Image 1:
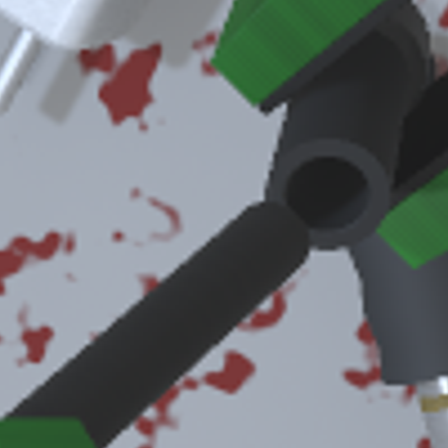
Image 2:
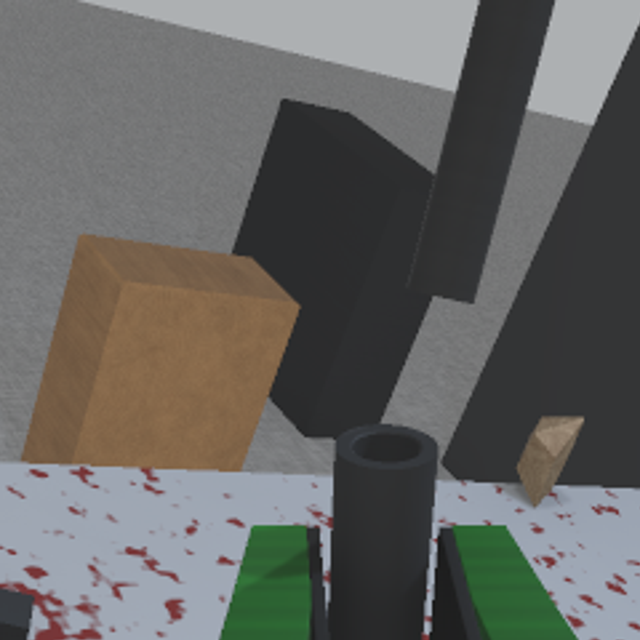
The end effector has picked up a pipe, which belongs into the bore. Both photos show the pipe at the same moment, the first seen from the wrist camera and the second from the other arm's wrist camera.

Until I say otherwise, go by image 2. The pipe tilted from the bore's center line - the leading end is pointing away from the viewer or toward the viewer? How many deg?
17° toward

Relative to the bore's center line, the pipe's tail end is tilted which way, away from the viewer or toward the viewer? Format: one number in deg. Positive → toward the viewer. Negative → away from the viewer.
-17

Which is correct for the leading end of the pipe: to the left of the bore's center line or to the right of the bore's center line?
right

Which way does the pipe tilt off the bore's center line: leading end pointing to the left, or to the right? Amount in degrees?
11° left

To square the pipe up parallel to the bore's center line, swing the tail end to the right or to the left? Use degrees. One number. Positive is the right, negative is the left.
-11
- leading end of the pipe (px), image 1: (272, 238)
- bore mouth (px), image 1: (327, 195)
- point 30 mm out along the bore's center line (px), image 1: (293, 355)
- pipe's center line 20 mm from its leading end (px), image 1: (153, 345)
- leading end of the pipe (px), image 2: (440, 295)
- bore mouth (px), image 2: (386, 446)
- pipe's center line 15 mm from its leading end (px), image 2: (483, 130)
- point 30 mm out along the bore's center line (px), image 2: (405, 137)
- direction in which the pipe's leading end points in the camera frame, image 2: [-0.22, 0.93, 0.30]
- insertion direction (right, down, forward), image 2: [0.01, 0.83, 0.55]
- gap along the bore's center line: 1.5 cm
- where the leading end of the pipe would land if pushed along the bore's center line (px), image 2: (428, 445)
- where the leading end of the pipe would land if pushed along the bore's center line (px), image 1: (291, 163)
